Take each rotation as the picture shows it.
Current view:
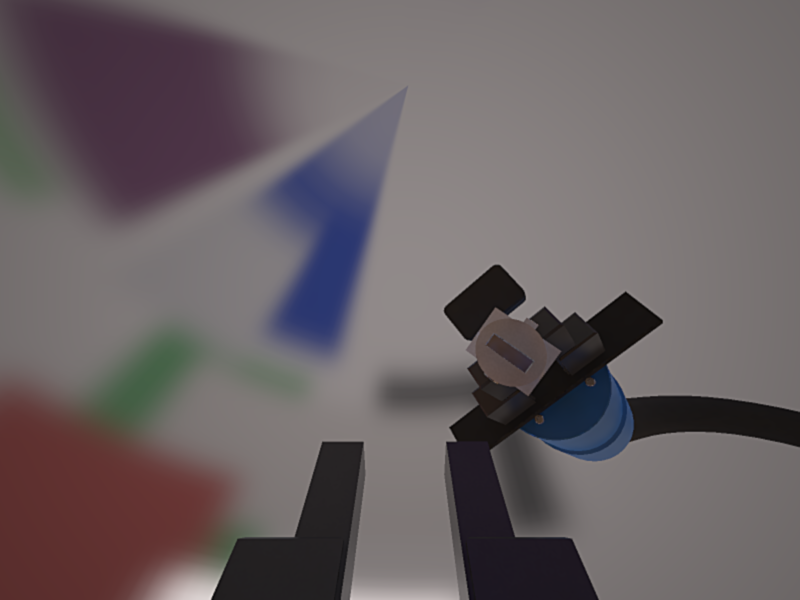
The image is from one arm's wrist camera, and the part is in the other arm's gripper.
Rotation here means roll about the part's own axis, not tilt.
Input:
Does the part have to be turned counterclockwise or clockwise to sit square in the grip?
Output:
Clockwise

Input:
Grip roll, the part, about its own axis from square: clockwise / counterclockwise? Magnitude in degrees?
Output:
Counterclockwise, 15.2 deg
